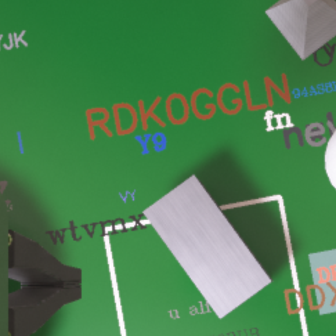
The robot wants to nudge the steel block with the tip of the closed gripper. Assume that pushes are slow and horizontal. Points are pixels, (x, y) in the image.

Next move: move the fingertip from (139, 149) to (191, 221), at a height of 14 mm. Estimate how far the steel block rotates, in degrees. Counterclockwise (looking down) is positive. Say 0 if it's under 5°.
0
